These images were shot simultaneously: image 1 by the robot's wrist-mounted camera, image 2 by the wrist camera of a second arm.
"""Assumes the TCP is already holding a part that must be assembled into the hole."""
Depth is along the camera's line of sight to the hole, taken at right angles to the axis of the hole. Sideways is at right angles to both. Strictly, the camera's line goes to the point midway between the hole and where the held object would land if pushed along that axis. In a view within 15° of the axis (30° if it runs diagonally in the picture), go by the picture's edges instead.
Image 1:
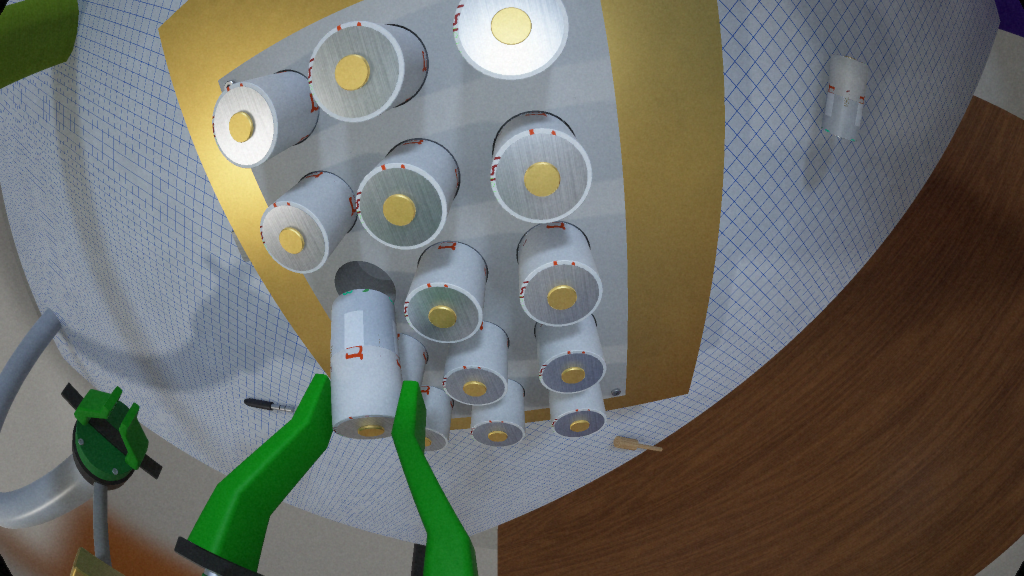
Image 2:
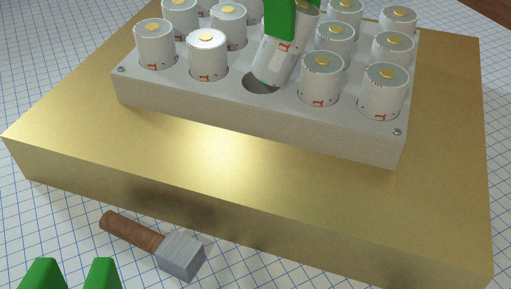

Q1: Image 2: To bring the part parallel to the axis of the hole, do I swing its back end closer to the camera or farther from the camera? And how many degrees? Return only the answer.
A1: closer, 6°
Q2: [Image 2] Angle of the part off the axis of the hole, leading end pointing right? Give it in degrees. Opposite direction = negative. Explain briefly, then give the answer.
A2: Leading end at (269, 74)
50 mm back along its center line: (301, 4)
If it were straight, that would be at (271, 2)
The difference has a component of 30.3 px right
At about 1.75 px/mm, that's 30.3 / 1.75 = 17.3 mm
Its back end leans asin(17.3 / 50) = 20° that way, so its leading end points left
Final answer: -20
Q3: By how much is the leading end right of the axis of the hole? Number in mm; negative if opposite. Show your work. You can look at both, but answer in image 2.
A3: Leading end at (269, 74), hole at (262, 81)
Gap along the axis ≈ 6.9 mm
Pushed straight in, it lands at (268, 83)
Its miss has a component of 6.7 px right
Scale that way ≈ 1.51 px/mm
Offset = 6.7 / 1.51 = 4.4 mm
Final answer: 4.4
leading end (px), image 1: (363, 308)
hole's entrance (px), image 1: (364, 288)
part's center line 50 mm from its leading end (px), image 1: (370, 429)
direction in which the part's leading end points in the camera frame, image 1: [-0.26, -0.76, 0.60]
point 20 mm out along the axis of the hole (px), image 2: (262, 55)
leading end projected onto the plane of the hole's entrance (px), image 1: (368, 298)
